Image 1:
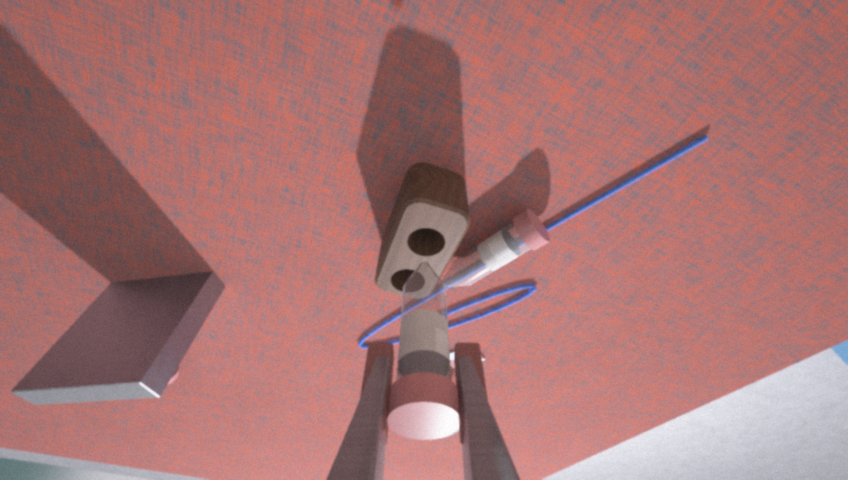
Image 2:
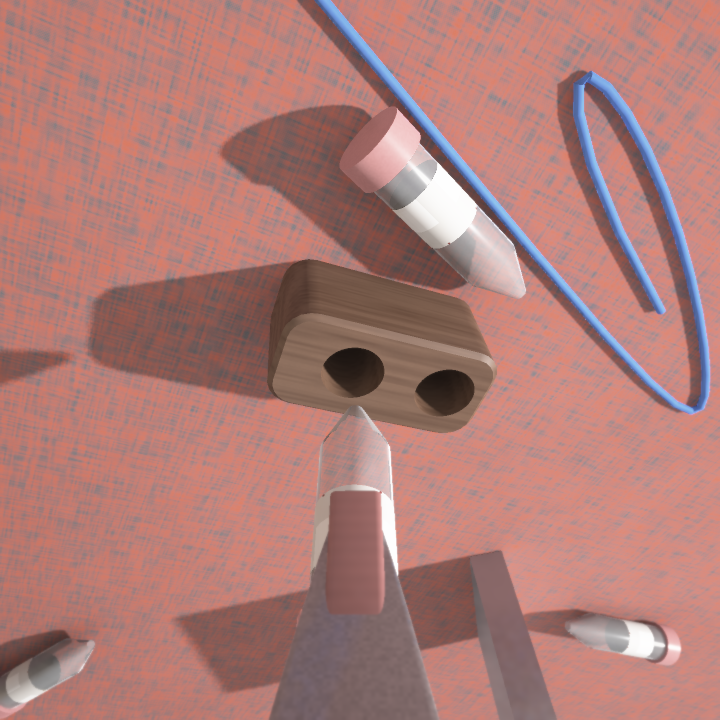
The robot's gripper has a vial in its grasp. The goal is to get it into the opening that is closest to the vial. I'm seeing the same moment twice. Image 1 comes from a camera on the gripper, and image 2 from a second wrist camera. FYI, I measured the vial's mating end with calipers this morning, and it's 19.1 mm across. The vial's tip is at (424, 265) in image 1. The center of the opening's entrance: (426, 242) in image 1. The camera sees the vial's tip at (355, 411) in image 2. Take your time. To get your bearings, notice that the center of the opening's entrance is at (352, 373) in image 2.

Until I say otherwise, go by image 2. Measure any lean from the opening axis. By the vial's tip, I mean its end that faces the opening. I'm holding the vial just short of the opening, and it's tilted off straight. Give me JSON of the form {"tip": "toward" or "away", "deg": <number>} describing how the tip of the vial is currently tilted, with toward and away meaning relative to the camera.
{"tip": "away", "deg": 2}

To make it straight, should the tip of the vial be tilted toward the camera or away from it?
The tip should be tilted 2° toward the camera.

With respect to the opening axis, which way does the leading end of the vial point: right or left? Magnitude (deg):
Right, 5°
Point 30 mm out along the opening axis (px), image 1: (424, 285)
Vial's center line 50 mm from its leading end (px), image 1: (424, 352)
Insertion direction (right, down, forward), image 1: [0.02, -0.64, 0.76]
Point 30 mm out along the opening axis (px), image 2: (361, 440)
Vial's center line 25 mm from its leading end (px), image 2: (354, 474)
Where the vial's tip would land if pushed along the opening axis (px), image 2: (350, 374)
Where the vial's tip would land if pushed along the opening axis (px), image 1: (425, 241)

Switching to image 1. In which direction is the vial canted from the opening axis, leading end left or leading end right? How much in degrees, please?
Left, 1°
